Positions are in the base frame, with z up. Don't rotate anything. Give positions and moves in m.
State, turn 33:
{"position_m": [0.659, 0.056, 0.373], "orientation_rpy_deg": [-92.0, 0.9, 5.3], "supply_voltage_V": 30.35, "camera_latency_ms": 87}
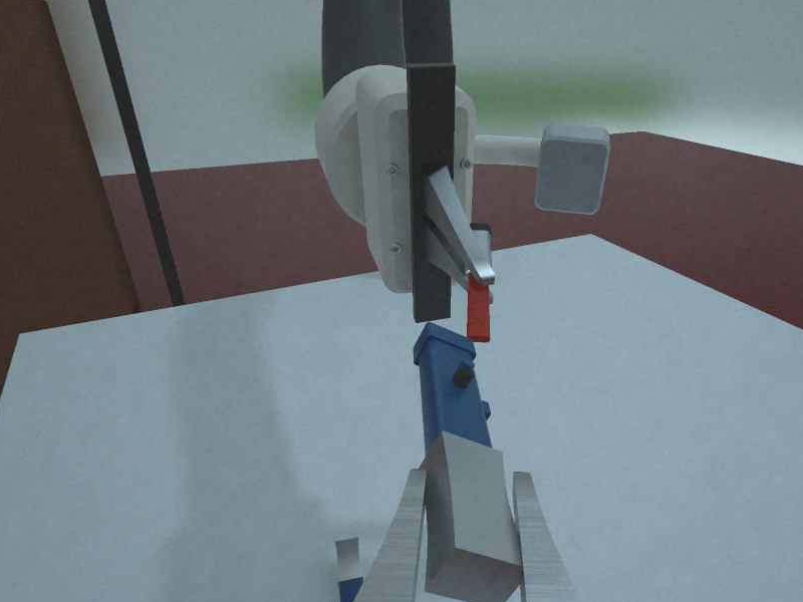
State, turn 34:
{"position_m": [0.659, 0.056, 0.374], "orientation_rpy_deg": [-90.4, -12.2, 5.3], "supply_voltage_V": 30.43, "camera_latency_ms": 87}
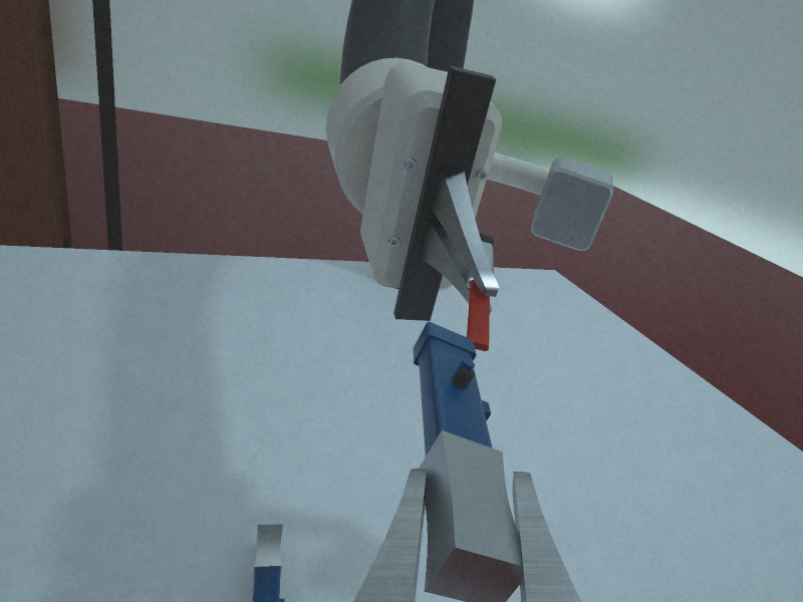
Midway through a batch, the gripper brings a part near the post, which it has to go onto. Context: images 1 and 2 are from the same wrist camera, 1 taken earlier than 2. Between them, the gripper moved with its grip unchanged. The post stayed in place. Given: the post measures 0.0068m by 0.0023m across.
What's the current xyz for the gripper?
[0.659, 0.056, 0.374]
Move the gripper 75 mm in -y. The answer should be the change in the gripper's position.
[0.000, -0.075, 0.000]
